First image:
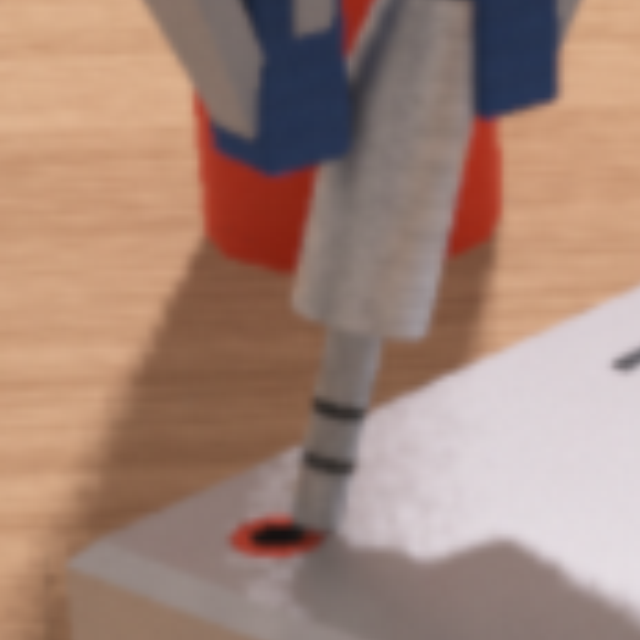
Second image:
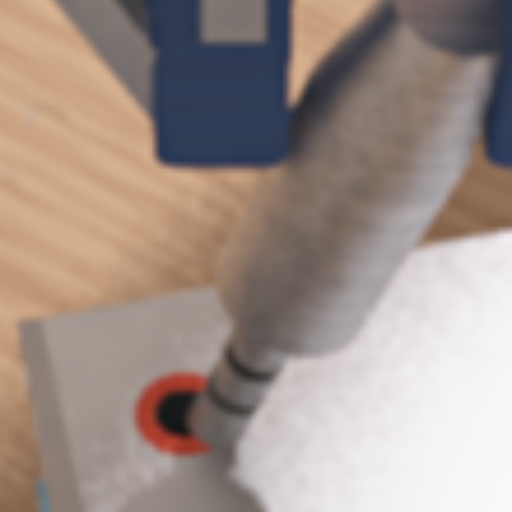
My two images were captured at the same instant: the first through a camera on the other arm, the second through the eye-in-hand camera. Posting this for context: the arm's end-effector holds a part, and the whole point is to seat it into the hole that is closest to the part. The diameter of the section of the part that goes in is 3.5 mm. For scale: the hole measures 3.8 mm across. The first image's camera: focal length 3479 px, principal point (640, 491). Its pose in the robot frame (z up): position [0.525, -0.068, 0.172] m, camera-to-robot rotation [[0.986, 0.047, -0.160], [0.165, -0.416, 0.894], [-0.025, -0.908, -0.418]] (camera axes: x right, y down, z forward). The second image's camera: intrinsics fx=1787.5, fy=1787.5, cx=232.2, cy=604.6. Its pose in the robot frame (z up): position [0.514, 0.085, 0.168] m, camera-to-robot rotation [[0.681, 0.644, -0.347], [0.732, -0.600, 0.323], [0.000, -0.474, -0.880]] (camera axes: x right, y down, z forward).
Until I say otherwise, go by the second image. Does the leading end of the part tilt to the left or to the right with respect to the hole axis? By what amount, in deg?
Left, 17.9°

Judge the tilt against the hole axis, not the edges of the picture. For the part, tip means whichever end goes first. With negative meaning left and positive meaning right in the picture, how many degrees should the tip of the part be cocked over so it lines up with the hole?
17.9°

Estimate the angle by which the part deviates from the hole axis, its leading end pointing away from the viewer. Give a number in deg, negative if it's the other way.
1.1

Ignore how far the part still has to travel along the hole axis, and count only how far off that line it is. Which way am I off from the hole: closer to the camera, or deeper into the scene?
Closer to the camera.

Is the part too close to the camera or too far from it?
Too close
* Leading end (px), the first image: (313, 528)
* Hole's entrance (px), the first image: (278, 536)
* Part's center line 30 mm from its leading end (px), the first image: (412, 69)
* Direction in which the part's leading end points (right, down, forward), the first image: [-0.22, 0.95, 0.24]
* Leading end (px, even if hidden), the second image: (213, 428)
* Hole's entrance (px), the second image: (184, 413)
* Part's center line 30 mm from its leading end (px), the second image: (406, 87)
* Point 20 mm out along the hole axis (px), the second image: (174, 192)
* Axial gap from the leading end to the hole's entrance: 0.5 mm
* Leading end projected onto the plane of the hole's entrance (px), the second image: (213, 433)
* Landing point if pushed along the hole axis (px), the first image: (314, 536)

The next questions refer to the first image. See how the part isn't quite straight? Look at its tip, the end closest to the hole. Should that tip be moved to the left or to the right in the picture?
Right

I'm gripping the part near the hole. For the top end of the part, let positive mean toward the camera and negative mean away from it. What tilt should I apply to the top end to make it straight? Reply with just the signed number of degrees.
9.0

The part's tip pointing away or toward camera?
toward
